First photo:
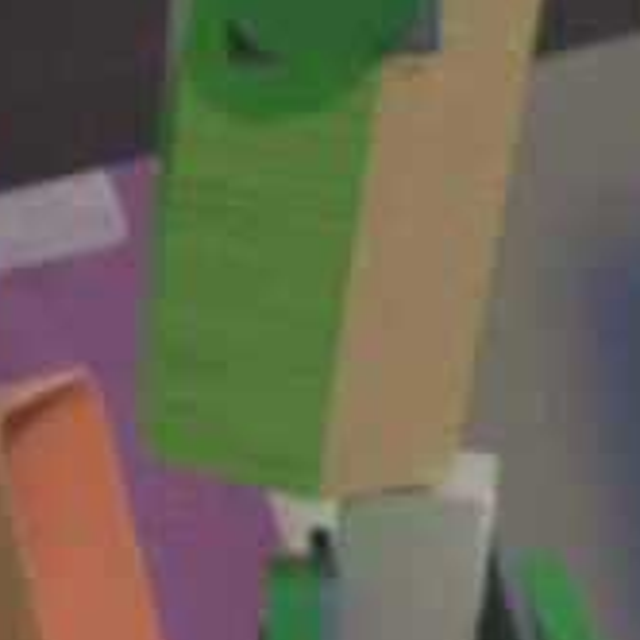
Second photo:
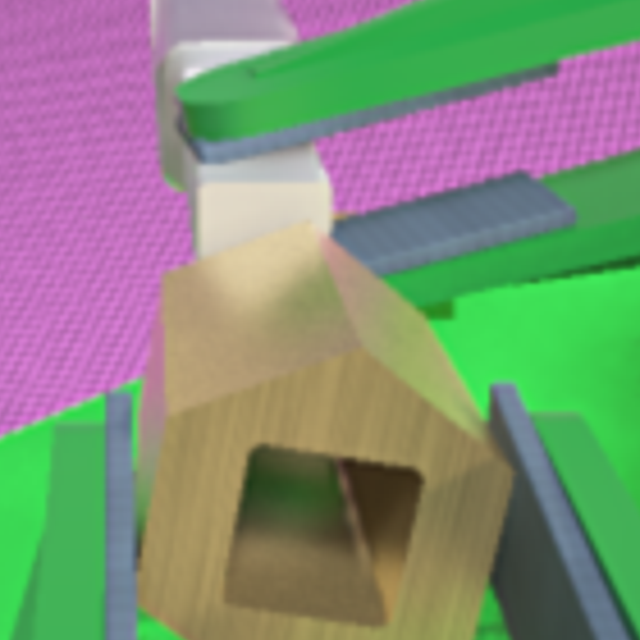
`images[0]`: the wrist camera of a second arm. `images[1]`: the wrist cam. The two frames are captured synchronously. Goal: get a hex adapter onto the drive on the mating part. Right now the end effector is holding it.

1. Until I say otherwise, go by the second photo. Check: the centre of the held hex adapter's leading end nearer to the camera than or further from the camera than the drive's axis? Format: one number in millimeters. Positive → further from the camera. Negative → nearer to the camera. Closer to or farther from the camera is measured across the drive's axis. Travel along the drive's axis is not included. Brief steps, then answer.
The second photo: leading end at [278, 365], drive at [264, 246]
The first photo: leading end at [285, 441], drive at [420, 470]
Let g be the gap along the axis, d the offset away from the second photo's camera, and s the offset to the right in the second photo
s ≈ -1.1 mm
In the second photo it looks 11.7 mm out along the axis: 0.33 g + 0.94 d + 0.01 s = 11.7
In the first photo it looks 1.7 mm out along the axis: 0.95 g - 0.04 d - 0.31 s = 1.7
Solving: g = 1.9 mm, d = 11.8 mm
Answer: 11.8

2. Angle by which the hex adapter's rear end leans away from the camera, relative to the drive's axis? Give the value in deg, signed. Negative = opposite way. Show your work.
Leading end at [278, 365]
30 mm back along its center line: [305, 475]
If it were straight, that would be at [308, 507]
The difference has a component of 31.7 px nearer to the camera
At about 10.88 px/mm, that's 31.7 / 10.88 = 2.9 mm
Its rear end leans asin(2.9 / 30) = 6° that way, so its leading end points further from the camera
Answer: -6

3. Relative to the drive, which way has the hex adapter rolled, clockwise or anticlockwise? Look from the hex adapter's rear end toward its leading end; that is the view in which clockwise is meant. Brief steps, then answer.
Across its leading end, its midline runs from [149, 345] to [406, 386]
Matched to the drive, that would run from [147, 368] to [409, 363]
So it's rolled about 10° clockwise
Answer: Clockwise

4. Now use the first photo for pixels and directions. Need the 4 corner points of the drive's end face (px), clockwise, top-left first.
[357, 442], [497, 455], [490, 500], [337, 486]

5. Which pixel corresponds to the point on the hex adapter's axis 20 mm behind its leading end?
[318, 208]

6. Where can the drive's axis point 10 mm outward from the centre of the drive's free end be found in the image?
[428, 356]

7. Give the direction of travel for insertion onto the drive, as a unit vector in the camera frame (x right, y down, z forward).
[-0.03, 0.93, 0.37]

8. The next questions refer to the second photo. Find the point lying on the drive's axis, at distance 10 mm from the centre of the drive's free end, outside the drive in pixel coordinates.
[272, 281]

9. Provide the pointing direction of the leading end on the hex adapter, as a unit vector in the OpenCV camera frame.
[0.01, -0.32, 0.95]

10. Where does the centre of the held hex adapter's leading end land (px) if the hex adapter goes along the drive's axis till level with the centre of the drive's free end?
[276, 358]

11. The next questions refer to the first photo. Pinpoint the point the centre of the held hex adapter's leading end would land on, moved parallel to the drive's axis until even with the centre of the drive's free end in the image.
[285, 462]
